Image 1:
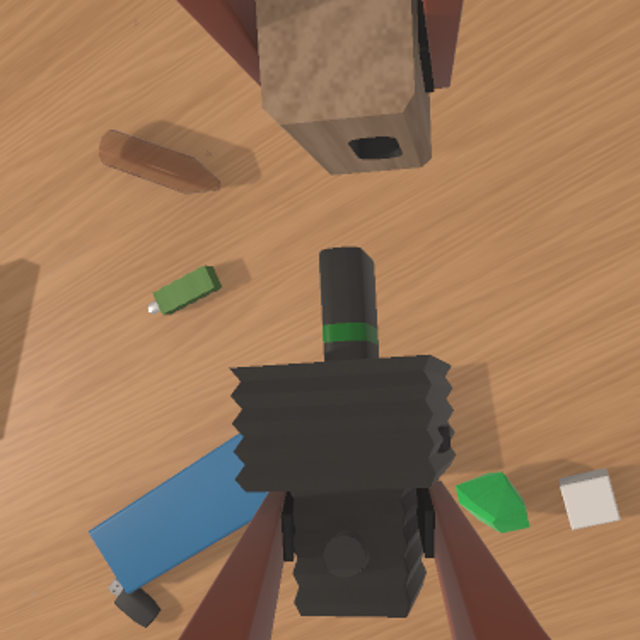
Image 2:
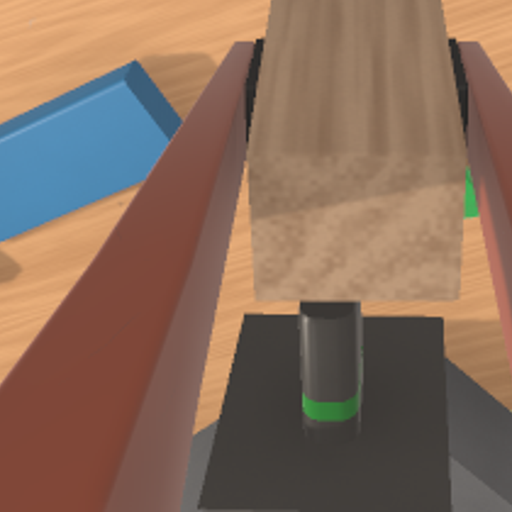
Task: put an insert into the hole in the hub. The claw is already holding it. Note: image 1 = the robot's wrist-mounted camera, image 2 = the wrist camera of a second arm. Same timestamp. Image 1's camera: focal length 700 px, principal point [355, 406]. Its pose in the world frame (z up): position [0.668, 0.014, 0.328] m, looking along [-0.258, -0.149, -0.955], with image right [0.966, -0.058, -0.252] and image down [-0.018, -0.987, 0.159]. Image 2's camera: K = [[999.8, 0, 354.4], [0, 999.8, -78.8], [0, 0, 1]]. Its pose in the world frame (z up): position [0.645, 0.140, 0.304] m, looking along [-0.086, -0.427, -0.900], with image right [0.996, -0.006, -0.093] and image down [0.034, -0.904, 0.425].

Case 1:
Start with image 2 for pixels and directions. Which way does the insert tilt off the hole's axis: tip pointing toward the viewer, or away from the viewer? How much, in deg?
7 degrees away
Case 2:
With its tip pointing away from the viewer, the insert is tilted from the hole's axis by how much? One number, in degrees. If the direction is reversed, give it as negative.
+7
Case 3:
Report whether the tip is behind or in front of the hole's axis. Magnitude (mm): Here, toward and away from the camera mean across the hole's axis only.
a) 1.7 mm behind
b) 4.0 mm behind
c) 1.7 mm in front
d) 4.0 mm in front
a
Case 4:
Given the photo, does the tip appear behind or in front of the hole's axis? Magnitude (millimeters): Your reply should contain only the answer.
1.7 mm behind
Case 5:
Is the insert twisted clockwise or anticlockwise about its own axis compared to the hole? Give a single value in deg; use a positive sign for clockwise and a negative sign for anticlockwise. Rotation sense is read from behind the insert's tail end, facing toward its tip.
-3
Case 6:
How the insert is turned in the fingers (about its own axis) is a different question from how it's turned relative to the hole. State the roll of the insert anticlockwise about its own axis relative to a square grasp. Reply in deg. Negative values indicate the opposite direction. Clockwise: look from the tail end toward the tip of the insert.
+13
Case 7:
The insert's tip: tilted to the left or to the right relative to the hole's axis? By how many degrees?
1 degree left
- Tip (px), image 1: [347, 256]
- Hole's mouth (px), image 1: [376, 148]
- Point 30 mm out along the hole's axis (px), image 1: [383, 303]
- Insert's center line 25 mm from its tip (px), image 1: [353, 378]
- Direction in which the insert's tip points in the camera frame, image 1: [-0.05, -1.00, 0.00]
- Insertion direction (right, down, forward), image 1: [-0.05, -0.99, -0.12]
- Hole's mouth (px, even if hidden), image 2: [376, 185]
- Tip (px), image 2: [330, 282]
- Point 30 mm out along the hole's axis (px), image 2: [375, 339]
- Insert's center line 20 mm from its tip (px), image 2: [334, 388]
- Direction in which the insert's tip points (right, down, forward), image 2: [-0.02, -0.96, -0.29]
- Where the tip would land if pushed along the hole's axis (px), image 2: [328, 178]
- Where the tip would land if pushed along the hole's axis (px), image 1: [342, 154]
